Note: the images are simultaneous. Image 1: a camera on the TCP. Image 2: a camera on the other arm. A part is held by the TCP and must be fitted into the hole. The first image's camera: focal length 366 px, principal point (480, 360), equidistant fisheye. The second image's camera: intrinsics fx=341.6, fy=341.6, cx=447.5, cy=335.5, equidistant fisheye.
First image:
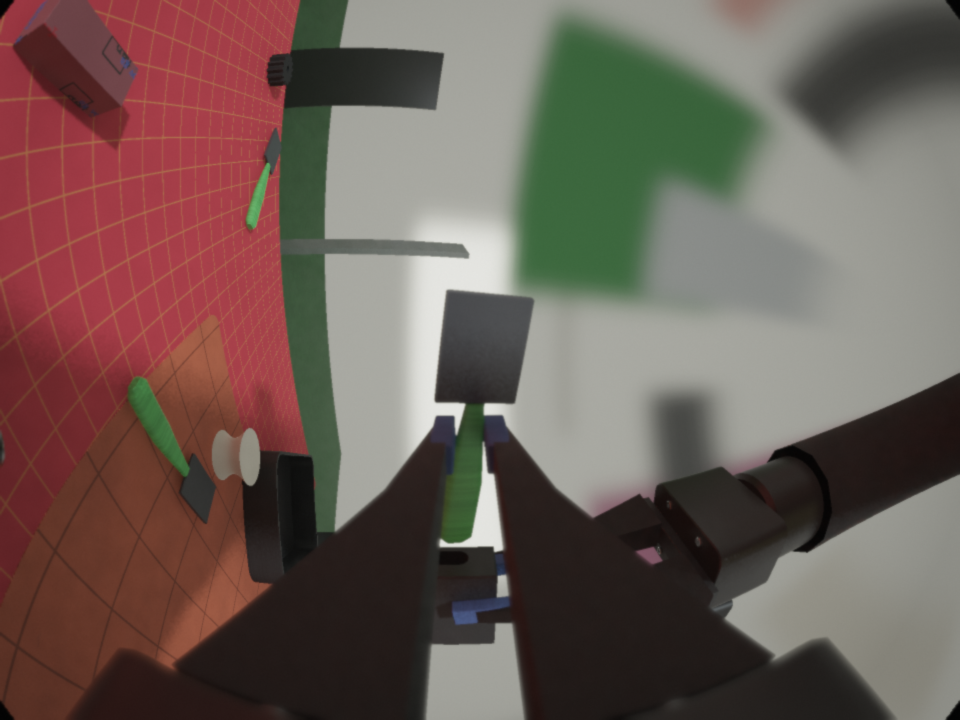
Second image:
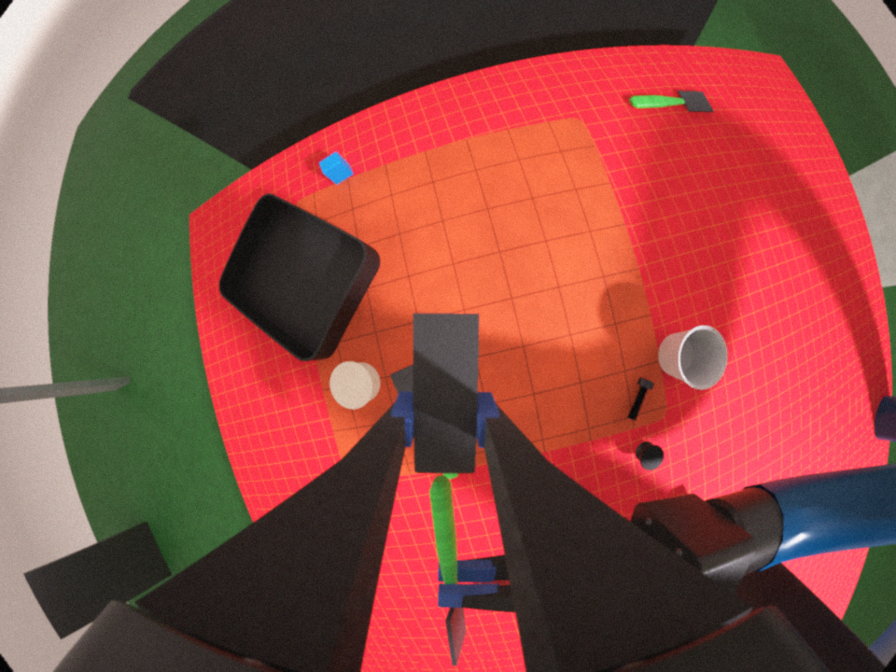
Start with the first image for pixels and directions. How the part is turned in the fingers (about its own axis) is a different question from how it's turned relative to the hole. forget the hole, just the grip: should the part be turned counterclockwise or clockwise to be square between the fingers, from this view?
clockwise
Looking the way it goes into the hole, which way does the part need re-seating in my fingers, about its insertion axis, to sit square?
Clockwise
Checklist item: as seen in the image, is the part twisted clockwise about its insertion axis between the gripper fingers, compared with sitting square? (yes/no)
No
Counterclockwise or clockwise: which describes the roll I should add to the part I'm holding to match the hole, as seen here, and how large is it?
Clockwise, 12.1°.
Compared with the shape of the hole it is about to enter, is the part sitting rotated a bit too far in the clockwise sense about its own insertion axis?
No
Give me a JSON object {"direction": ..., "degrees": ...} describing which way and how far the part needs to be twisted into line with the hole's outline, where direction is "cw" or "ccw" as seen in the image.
{"direction": "cw", "degrees": 12.1}
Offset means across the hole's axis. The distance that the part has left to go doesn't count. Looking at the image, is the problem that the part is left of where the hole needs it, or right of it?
It's right of it.
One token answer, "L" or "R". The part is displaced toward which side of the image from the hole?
R
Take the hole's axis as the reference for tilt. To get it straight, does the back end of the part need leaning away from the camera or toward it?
Away from the camera
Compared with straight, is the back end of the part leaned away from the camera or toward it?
Toward the camera
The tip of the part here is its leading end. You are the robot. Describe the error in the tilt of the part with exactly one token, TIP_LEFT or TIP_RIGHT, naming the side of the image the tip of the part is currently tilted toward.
TIP_LEFT
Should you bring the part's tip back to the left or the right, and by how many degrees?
The right, 7.3°
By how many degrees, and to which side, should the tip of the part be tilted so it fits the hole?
7.3° to the right
